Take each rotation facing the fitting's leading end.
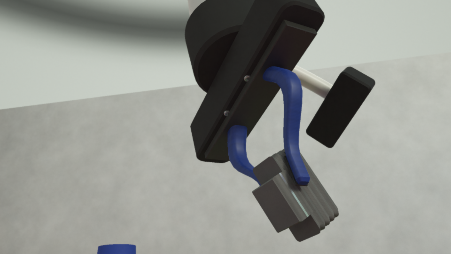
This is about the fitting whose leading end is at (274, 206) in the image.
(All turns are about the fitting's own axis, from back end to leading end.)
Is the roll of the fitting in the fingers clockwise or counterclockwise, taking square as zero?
Clockwise

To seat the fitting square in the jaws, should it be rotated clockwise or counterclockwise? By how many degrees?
Counterclockwise, 12 deg
